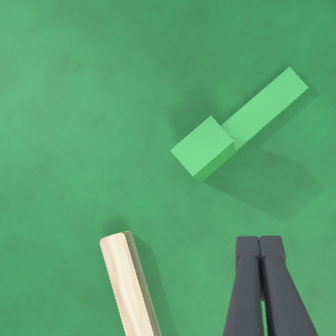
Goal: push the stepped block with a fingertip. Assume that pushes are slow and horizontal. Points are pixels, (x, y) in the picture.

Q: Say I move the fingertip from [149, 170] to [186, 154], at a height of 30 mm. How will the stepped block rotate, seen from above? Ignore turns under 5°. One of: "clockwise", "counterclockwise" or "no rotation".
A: no rotation

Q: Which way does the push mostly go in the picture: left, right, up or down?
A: right
